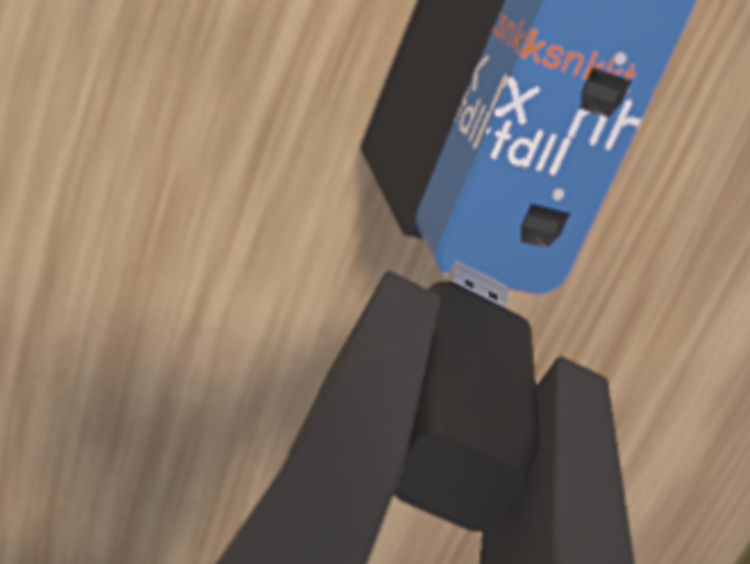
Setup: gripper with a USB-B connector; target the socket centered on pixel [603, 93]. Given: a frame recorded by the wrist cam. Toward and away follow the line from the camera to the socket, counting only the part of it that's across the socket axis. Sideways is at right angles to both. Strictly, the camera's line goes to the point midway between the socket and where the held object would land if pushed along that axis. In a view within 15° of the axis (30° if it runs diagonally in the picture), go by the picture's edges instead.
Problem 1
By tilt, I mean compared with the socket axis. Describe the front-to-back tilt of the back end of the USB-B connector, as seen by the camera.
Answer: Leaning toward the camera
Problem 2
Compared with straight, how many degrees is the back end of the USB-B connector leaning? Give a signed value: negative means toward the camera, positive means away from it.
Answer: -18°
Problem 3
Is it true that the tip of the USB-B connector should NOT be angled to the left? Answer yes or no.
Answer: no
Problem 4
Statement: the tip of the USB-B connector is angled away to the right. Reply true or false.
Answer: true
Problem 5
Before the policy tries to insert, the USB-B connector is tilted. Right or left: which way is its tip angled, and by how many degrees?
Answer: Right, 10 degrees
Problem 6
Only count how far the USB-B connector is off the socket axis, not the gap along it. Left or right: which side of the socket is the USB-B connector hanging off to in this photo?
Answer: left
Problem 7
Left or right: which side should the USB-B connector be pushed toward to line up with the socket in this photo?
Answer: right
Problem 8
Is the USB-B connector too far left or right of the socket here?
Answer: left
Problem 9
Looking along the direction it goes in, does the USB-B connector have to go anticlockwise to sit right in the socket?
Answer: Yes
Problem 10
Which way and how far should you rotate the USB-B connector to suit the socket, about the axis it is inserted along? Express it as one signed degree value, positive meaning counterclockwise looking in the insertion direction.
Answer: +7°
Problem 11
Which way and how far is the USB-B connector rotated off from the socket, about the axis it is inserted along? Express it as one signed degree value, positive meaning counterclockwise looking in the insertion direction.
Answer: -7°
